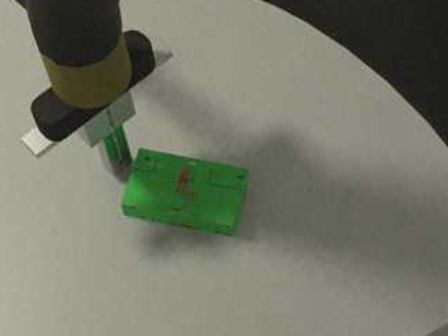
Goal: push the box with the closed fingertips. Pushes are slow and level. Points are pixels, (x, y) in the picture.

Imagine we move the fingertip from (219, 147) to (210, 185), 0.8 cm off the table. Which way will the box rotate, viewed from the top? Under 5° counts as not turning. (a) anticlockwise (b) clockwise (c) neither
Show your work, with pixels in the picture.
In the picture, it goes mostly down.
The center of mass is at (186, 192).
The push's line passes right of the center of mass.
Pushing down, right of the center of mass, turns it clockwise.
Answer: b
